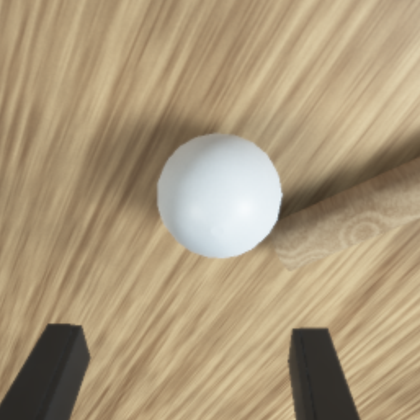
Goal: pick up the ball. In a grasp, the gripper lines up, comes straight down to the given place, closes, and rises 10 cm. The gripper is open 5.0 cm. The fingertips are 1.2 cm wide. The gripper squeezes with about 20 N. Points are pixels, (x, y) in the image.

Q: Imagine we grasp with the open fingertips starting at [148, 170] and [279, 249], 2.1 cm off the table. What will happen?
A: It's held firmly, and lifts cleanly.
